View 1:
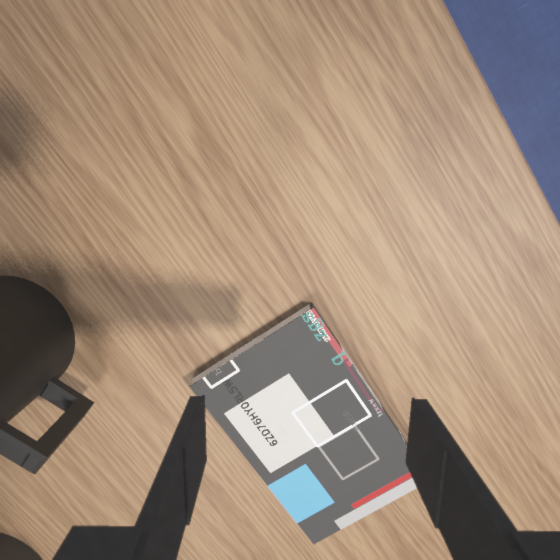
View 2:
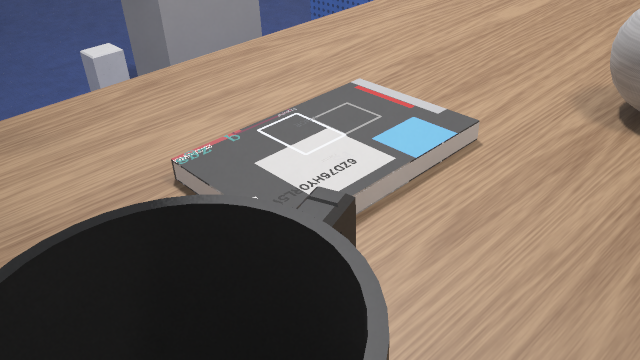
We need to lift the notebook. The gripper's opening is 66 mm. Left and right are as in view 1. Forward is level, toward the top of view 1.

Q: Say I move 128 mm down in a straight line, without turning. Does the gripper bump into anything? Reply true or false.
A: true
